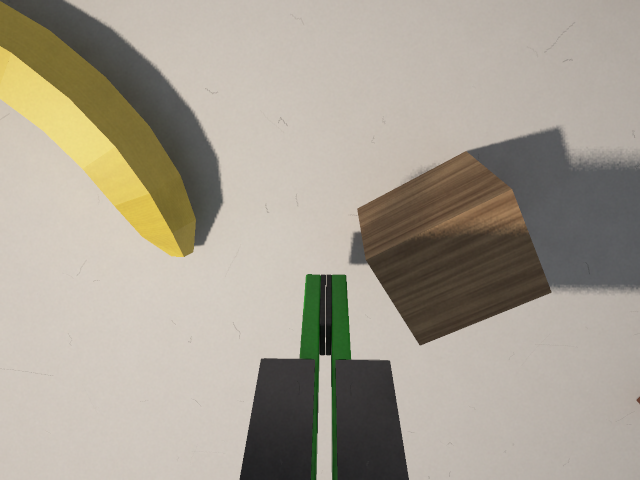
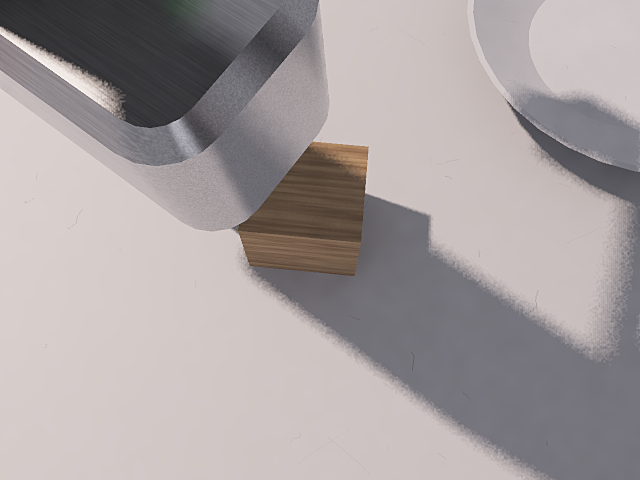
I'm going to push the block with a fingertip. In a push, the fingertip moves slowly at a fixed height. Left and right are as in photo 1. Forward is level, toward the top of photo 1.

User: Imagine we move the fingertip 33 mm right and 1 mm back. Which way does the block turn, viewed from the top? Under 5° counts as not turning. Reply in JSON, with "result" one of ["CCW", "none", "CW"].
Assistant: {"result": "CCW"}
